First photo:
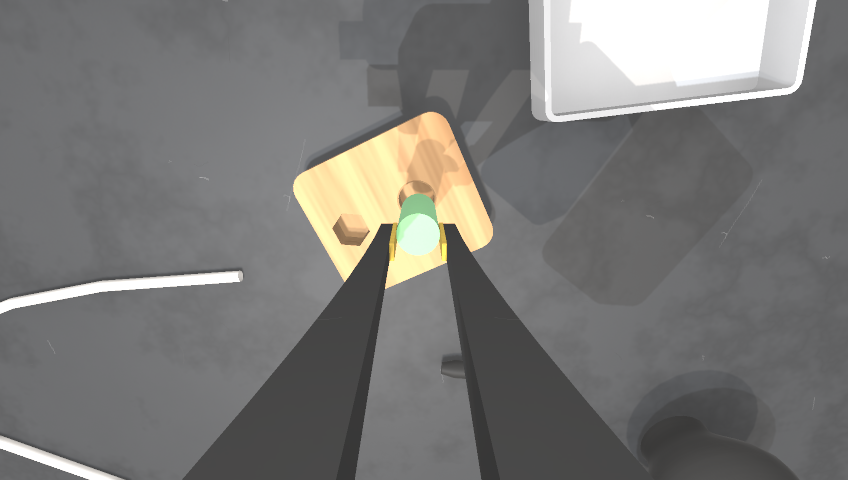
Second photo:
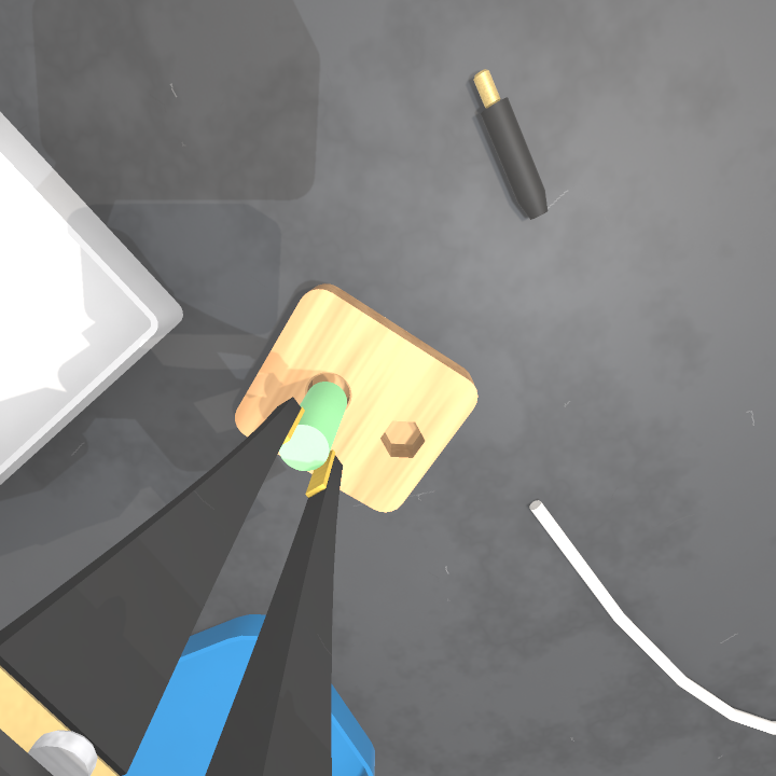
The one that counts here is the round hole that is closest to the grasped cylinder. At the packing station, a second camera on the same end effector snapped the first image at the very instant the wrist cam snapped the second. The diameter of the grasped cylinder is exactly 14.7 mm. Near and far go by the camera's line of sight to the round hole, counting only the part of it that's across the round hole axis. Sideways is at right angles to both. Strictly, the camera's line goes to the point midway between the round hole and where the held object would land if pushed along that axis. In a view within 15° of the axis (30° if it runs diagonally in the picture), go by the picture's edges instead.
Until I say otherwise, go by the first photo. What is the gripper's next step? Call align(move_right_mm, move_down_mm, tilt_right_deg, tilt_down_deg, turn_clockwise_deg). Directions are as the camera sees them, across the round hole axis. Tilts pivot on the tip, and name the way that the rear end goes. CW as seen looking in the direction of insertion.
align(-0.8, -2.0, 0, 2, 0)
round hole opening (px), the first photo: [416, 199]
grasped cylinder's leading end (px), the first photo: [418, 210]
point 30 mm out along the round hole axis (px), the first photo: [416, 217]
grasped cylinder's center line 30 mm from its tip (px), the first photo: [418, 229]
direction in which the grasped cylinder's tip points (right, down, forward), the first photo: [0.01, -0.28, 0.96]
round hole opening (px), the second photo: [328, 394]
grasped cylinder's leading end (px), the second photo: [326, 401]
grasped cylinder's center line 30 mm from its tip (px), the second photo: [309, 437]
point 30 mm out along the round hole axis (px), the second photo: [314, 425]
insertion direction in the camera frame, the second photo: [0.03, -0.32, 0.95]
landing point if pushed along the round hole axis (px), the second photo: [331, 390]
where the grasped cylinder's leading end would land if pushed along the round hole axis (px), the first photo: [418, 204]
